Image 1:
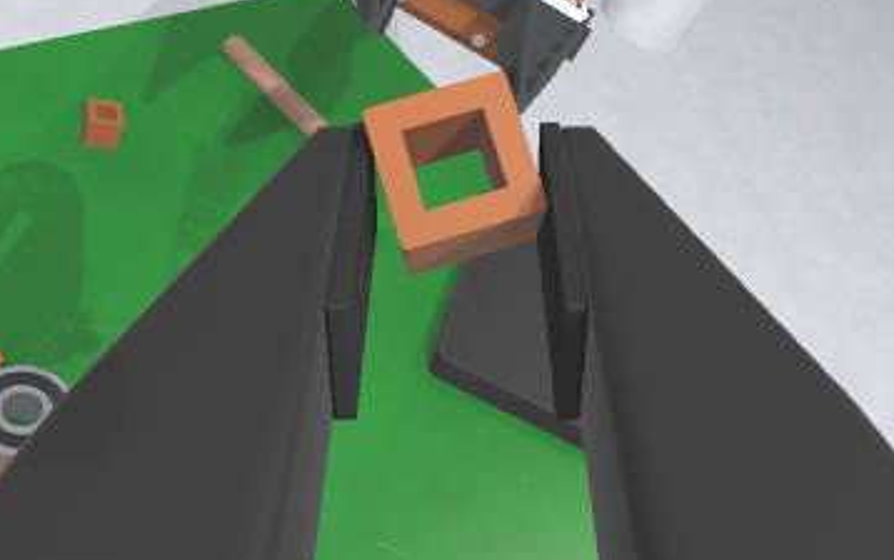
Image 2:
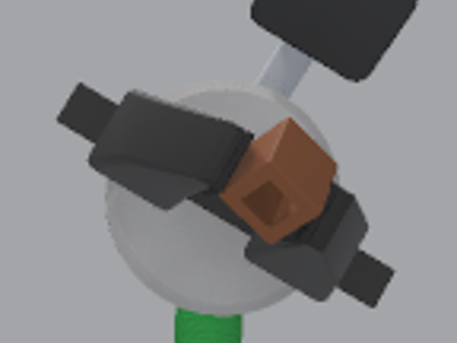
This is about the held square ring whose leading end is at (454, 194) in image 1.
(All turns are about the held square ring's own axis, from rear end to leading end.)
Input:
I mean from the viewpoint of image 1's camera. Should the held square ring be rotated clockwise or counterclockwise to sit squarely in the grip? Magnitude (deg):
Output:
Clockwise, 17 deg
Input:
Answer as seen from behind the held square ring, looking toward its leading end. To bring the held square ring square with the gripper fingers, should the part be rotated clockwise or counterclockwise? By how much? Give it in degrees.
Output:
Clockwise, 17 deg
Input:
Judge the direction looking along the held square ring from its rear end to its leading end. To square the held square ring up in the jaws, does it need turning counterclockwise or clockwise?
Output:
Clockwise
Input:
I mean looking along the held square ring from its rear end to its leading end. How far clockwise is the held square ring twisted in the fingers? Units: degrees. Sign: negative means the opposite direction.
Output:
-17
